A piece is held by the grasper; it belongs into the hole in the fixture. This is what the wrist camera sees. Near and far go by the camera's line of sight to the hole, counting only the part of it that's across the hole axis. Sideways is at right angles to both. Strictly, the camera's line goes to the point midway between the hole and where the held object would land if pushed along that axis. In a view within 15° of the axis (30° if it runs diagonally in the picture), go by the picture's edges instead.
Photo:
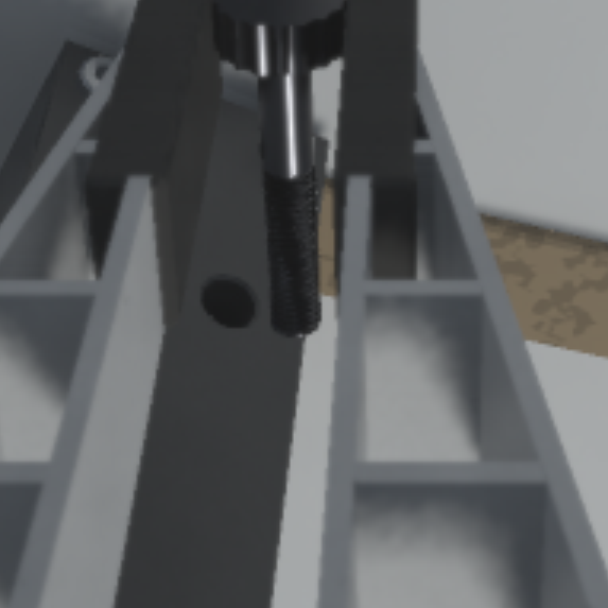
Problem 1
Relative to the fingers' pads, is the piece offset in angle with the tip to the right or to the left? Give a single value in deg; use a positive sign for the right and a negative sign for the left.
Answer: 0
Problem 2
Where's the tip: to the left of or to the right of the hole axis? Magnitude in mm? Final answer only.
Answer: right, 6.7 mm
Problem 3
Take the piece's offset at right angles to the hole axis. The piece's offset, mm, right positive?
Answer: 6.7 mm
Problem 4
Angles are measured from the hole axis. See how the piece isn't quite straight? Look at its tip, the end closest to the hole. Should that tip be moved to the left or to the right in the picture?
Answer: Left
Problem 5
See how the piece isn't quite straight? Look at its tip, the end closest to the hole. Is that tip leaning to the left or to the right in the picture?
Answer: Right
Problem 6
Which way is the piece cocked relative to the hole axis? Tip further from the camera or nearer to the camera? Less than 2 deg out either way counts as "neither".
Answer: neither
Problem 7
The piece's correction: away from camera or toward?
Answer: Away from the camera.
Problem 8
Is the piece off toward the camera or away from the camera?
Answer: toward the camera
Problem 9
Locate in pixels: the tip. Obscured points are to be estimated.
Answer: (296,322)
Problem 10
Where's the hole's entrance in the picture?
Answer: (230,301)
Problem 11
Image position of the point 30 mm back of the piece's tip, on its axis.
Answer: (283,56)
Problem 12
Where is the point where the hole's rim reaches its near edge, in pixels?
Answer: (217,319)
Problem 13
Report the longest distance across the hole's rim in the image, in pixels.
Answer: 57 px
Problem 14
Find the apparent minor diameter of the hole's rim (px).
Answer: 43 px
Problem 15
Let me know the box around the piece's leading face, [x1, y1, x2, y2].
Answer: [271, 306, 321, 338]
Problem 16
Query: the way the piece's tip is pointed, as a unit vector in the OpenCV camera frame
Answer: [0.00, 0.87, 0.49]
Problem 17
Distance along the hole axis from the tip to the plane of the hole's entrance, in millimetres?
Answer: 15.9 mm
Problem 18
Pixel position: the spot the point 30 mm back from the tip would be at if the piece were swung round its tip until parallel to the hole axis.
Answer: (437,130)
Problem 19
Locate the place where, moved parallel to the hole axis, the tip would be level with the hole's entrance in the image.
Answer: (233,407)
